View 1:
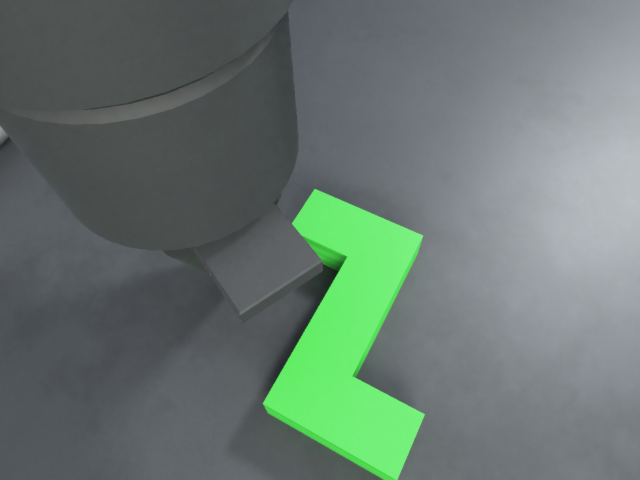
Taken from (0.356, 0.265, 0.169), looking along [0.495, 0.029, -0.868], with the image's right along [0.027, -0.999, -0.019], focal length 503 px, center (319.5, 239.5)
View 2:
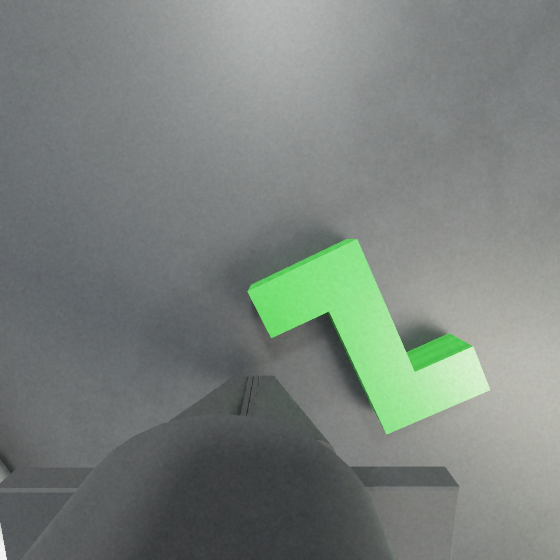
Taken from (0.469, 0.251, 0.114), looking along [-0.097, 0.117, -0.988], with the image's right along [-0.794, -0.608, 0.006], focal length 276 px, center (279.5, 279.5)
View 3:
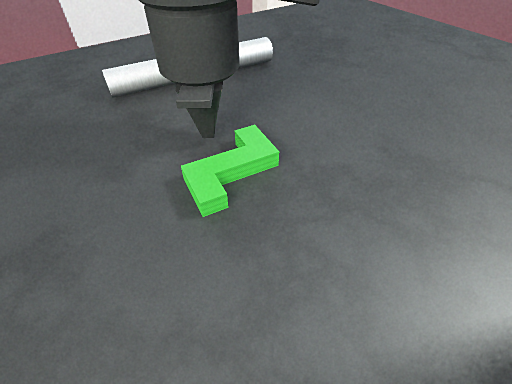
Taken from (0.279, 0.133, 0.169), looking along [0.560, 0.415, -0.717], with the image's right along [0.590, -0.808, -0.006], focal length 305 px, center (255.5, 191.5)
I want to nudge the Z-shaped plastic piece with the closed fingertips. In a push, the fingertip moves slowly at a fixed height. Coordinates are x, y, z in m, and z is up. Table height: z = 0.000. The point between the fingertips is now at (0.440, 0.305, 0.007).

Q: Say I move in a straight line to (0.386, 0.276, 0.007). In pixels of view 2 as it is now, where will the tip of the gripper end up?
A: (399, 406)

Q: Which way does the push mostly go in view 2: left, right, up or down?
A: right

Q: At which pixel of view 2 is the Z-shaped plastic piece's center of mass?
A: (366, 335)

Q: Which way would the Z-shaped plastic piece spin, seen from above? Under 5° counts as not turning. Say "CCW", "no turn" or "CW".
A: CCW

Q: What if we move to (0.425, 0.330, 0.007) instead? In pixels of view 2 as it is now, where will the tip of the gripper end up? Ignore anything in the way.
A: (247, 448)
